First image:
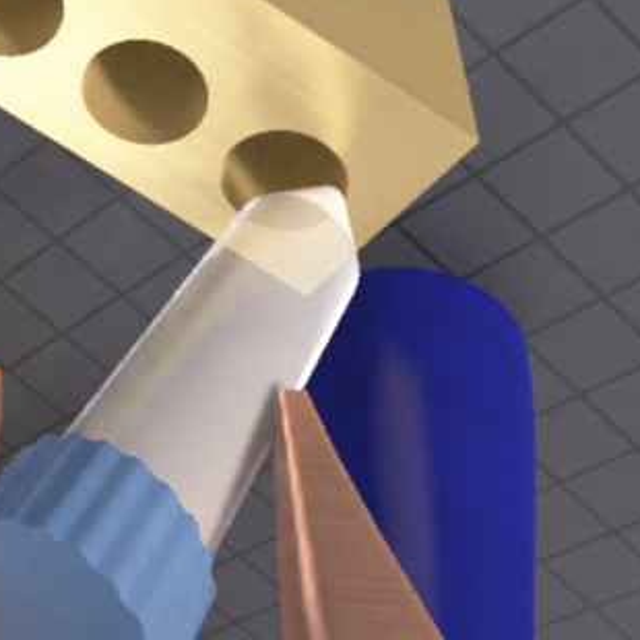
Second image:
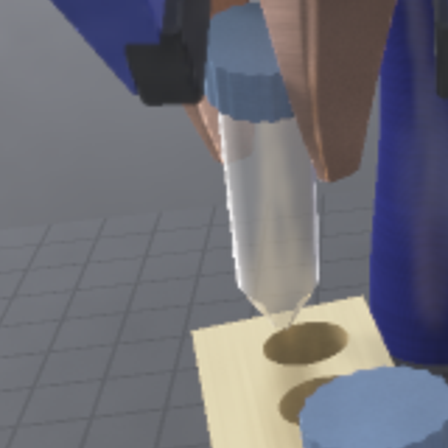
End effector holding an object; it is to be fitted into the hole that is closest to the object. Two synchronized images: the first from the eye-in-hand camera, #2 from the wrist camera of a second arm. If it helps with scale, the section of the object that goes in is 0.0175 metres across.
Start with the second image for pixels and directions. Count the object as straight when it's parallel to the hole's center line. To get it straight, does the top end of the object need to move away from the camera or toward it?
Away
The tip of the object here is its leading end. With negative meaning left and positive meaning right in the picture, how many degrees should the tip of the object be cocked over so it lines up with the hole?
3°
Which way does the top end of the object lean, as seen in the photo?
Right
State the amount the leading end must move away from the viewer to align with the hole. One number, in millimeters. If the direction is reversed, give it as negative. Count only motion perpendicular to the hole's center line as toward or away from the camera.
-5
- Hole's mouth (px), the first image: (283,181)
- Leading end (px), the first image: (328,199)
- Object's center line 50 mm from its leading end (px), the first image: (187,416)
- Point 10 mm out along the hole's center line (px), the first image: (281,228)
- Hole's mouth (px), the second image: (305,343)
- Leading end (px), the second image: (282,322)
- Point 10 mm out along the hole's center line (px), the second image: (299,303)
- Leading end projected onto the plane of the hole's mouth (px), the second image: (284,335)
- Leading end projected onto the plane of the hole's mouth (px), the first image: (328,183)
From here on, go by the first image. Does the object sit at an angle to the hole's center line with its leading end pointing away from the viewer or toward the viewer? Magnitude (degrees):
Away, 12°
